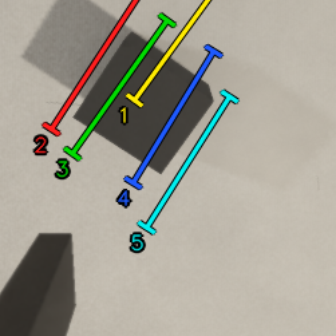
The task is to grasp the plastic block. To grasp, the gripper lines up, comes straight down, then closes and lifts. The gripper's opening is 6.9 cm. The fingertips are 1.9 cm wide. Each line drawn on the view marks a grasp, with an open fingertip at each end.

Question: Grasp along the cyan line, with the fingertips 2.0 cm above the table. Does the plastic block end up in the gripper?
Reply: No
